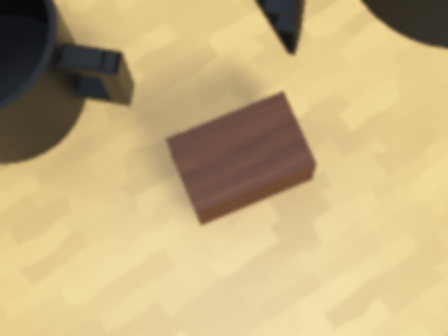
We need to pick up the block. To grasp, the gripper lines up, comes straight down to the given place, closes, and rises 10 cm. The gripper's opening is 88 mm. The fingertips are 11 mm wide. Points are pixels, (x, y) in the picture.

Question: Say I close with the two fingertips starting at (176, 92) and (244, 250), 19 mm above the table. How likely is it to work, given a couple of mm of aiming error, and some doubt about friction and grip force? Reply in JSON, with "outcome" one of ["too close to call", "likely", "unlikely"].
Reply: {"outcome": "likely"}
